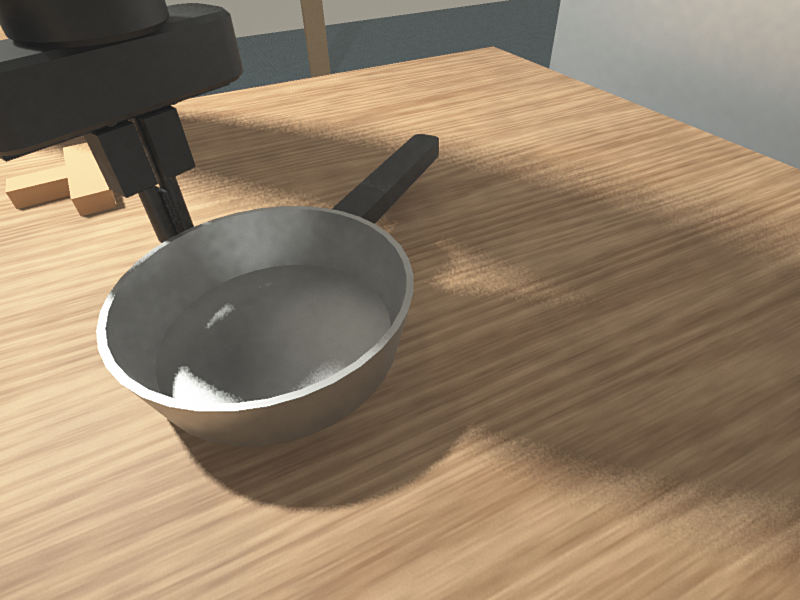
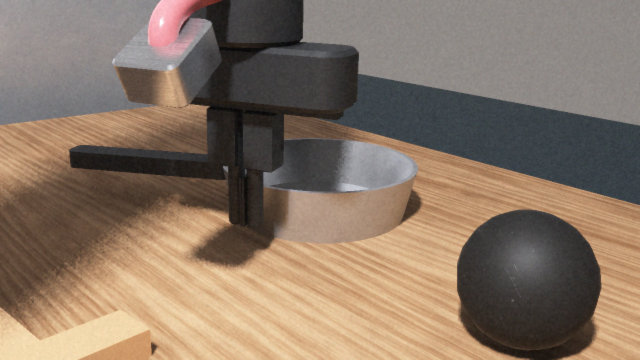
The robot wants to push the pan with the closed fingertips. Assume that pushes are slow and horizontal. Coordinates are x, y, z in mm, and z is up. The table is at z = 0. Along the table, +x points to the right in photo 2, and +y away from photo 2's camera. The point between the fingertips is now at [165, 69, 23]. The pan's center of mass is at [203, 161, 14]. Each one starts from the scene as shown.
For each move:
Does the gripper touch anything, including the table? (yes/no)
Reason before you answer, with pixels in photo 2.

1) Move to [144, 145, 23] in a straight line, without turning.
Path of the gripper's tip: [246, 223] to [229, 186]
Height above the table: 23 mm to 23 mm
After 30 mm, a finger hits the pan at [253, 205].
Answer: yes

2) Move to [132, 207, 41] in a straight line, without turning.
Path of the gripper's tip: [246, 223] to [225, 142]
Height above the table: 23 mm to 41 mm
After 30 mm, a finger hits the pan at [254, 155].
Answer: yes
